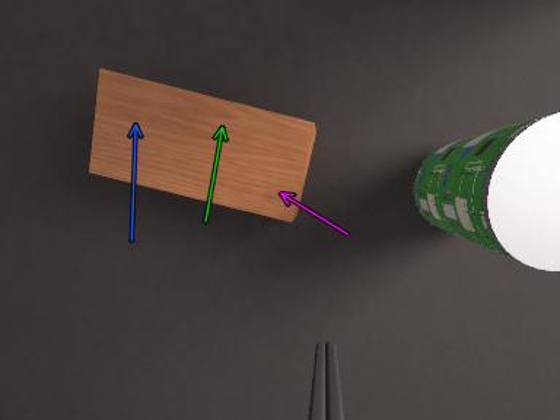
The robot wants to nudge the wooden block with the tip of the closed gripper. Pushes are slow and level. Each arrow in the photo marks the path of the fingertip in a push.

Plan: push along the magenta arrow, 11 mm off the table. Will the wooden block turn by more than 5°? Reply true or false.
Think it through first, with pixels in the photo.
The push goes from (347, 234) to (281, 193).
In the photo, it goes mostly left.
The center of mass is at (211, 151). Projected to the push's height, it's at (216, 152).
The push's line passes through the center of mass.
Pushing left, through the center of mass, slides it with almost no turn.
Answer: false
